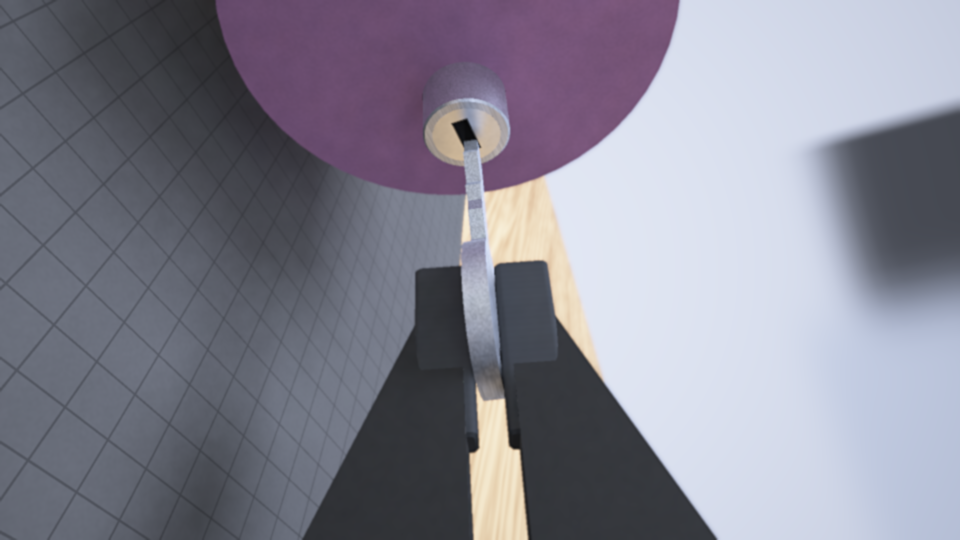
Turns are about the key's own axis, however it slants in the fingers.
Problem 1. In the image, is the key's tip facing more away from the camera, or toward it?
away
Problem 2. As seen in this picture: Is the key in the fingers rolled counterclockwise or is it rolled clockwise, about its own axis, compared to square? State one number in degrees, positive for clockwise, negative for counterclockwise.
-5
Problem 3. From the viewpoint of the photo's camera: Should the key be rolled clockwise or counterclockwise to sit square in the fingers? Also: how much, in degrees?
clockwise, 5 degrees
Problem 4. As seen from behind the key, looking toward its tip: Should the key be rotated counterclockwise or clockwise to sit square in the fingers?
clockwise
